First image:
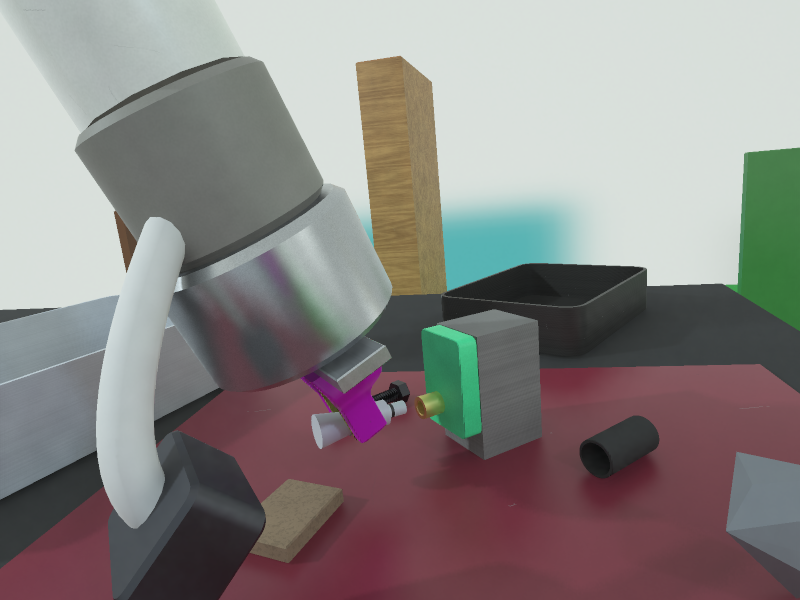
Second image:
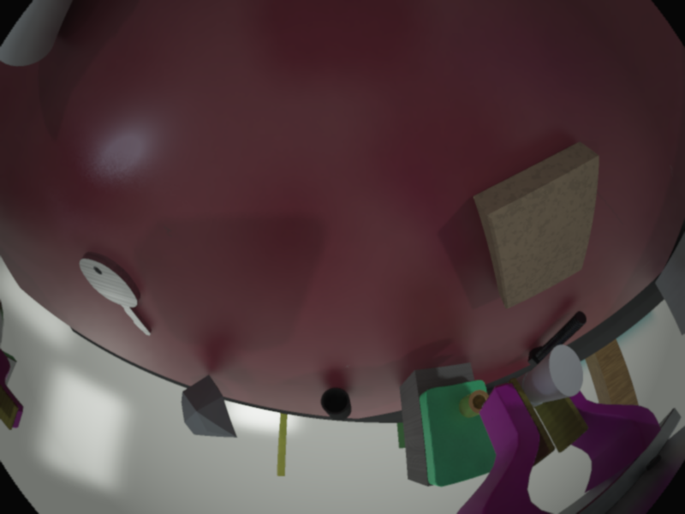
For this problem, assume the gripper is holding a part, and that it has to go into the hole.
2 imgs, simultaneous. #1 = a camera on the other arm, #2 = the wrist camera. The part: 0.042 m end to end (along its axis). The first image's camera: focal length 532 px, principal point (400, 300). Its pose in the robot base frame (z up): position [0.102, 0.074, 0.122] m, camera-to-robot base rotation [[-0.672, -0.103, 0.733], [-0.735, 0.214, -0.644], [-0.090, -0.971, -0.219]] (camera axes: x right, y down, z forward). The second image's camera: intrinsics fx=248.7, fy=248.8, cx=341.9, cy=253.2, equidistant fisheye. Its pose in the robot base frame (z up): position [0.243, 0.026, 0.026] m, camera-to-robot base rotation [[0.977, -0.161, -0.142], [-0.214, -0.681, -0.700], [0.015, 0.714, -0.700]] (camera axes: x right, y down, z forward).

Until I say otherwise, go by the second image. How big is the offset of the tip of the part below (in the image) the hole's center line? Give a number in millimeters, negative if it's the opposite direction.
4.4
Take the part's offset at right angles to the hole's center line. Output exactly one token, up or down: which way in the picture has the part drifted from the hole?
down
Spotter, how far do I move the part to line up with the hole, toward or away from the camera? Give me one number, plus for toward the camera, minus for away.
-4.1 mm
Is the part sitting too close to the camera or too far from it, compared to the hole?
Too close
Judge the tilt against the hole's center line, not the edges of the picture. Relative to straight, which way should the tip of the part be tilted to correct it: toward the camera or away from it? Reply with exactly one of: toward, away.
away
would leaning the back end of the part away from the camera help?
no
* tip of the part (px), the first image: (403, 406)
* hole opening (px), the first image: (420, 408)
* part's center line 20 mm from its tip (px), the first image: (364, 418)
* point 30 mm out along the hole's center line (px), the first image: (364, 426)
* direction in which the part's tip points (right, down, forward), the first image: [0.89, -0.17, 0.42]
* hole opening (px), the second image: (479, 401)
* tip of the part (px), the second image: (487, 408)
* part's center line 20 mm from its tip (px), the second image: (519, 395)
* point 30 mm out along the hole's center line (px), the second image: (519, 380)
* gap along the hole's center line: 10.6 mm
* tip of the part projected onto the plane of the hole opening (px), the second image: (475, 413)
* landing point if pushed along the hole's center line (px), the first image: (423, 400)
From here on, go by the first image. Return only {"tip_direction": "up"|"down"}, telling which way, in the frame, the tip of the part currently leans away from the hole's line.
{"tip_direction": "down"}
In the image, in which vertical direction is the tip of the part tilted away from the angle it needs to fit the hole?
Down
